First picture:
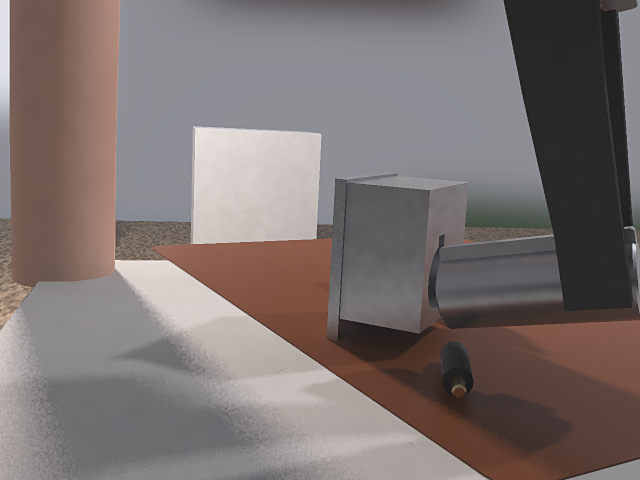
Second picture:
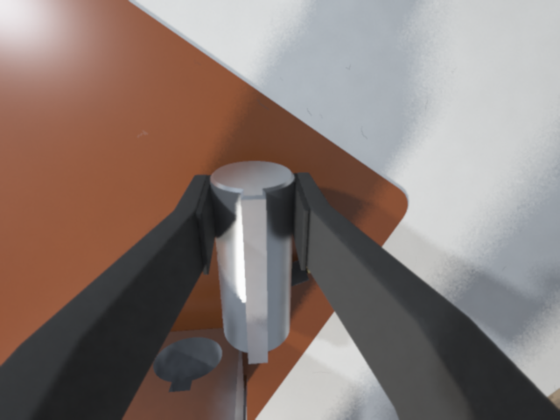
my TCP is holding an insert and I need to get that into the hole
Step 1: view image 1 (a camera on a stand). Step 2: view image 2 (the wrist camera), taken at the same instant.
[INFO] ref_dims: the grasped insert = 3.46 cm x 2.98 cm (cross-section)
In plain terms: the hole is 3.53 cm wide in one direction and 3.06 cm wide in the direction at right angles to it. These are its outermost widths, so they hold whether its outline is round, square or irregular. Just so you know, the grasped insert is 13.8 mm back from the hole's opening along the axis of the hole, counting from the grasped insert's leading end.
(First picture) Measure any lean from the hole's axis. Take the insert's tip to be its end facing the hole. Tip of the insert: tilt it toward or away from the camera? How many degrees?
Toward, 4°
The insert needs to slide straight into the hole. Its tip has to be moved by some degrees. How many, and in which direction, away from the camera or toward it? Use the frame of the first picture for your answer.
4 degrees, toward the camera.
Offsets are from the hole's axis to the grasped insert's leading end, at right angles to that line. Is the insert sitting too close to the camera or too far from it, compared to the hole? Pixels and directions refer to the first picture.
Too close
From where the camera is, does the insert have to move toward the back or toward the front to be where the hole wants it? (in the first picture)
back
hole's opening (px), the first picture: (438, 277)
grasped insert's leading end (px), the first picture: (447, 293)
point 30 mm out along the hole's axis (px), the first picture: (503, 286)
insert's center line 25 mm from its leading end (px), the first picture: (506, 289)
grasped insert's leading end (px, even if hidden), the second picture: (257, 327)
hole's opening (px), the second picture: (188, 357)
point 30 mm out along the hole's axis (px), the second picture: (182, 298)
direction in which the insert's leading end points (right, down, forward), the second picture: [-0.01, 0.90, 0.44]
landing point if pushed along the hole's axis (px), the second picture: (258, 353)
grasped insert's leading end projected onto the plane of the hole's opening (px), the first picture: (416, 288)
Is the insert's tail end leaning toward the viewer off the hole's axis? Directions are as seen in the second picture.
yes
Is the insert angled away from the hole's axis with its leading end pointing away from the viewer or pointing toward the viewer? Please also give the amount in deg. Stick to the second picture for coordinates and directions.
13 degrees away
